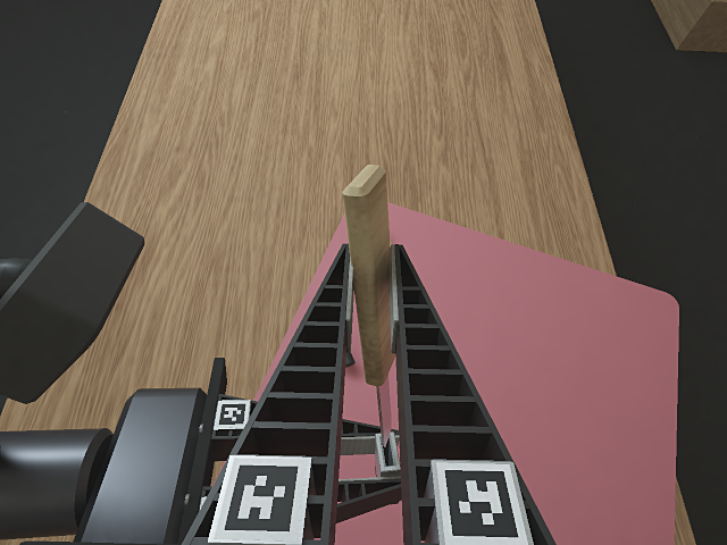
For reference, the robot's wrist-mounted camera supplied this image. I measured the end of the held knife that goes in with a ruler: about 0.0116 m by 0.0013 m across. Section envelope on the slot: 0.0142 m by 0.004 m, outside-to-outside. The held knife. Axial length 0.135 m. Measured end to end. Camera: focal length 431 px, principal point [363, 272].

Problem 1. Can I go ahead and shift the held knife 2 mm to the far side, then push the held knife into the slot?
Not yet. That move goes the wrong way. Tilt the held knife's rear end 4 deg right and 3 deg to the near side, pivoting on its leading end. Roll it 27 deg counterclockwise, as seen from its rear end. Shift the held knife 2 mm to the near side. Then guide it straight in.
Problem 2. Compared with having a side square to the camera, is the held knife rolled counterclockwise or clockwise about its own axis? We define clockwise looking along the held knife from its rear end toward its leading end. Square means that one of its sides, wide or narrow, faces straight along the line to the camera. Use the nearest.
clockwise
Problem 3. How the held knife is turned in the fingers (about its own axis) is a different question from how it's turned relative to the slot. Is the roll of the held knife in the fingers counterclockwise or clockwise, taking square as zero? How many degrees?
clockwise, 19 deg
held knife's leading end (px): [387, 438]
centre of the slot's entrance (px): [387, 450]
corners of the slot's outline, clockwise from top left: [381, 438], [389, 437], [394, 464], [385, 465]
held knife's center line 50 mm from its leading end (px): [381, 367]
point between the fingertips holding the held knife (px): [372, 260]
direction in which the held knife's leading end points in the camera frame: [0.08, 0.82, 0.57]
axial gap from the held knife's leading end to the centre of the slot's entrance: 8 mm
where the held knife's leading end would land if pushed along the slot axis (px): [387, 447]
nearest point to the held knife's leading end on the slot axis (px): [387, 441]
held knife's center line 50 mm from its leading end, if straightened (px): [389, 371]
